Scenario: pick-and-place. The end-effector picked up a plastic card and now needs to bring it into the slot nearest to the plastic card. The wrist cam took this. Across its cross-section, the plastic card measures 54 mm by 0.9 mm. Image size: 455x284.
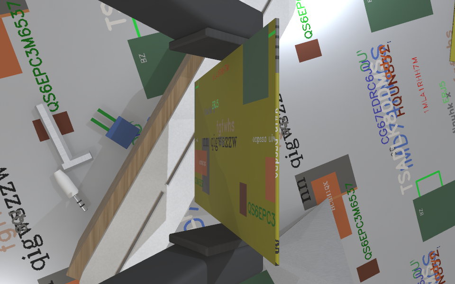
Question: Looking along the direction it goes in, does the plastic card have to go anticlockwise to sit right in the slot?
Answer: No

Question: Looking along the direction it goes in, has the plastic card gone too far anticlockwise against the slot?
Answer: Yes

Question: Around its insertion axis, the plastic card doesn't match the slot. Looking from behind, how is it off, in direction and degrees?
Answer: Counter-clockwise by 29°

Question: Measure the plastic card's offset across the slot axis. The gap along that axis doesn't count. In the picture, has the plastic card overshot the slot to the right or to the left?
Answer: It has overshot to the left.

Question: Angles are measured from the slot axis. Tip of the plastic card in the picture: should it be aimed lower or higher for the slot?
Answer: higher

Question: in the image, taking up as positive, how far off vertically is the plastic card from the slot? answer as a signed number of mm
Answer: -2 mm

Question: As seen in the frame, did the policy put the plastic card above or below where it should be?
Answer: Below
